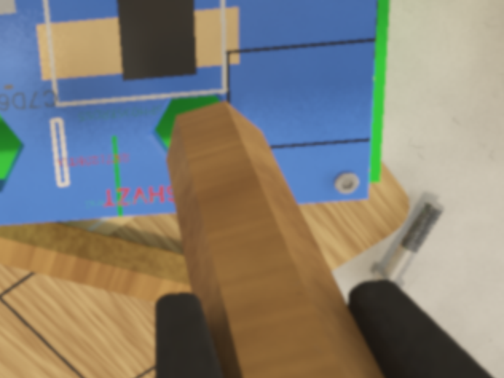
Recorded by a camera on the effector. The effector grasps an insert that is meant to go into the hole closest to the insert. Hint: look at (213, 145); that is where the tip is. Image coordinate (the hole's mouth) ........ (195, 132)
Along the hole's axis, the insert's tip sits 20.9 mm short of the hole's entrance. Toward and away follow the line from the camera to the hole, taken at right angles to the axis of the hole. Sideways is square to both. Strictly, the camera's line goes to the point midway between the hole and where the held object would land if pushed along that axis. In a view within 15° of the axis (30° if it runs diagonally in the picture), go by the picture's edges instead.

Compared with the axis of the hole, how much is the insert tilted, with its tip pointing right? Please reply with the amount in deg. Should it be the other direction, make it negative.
1
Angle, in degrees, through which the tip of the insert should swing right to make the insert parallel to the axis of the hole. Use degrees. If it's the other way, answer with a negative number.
-1
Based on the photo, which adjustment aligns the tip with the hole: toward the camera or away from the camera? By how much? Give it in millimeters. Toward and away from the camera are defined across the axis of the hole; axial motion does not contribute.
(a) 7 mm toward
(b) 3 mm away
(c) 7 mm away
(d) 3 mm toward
c
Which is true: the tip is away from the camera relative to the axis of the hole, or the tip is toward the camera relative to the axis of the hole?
toward
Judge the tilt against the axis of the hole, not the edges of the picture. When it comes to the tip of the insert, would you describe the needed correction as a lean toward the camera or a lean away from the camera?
Toward
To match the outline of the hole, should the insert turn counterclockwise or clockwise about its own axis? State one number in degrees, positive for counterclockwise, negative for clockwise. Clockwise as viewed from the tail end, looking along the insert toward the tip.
-15
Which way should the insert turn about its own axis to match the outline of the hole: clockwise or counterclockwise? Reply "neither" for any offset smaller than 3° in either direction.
clockwise
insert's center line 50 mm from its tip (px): (272, 323)
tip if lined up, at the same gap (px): (212, 181)
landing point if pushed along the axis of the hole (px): (195, 99)
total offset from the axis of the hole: 8 mm
